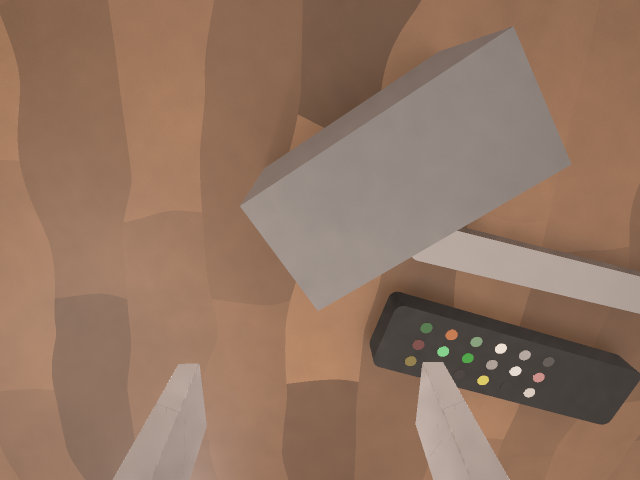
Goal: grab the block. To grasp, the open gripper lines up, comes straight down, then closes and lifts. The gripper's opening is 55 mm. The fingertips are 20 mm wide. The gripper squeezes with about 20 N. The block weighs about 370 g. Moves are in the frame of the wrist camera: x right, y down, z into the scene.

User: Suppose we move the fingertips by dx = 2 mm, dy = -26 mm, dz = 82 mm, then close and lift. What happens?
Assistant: It slips out as the fingers close.

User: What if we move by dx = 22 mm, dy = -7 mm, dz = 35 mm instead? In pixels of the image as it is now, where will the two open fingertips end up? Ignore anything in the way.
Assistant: [298, 335] and [457, 334]

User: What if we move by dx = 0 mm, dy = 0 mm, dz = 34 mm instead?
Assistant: [232, 357] and [394, 356]

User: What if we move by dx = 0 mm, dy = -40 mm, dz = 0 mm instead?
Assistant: [203, 238] and [418, 238]

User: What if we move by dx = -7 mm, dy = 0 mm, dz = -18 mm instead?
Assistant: [143, 429] and [404, 426]
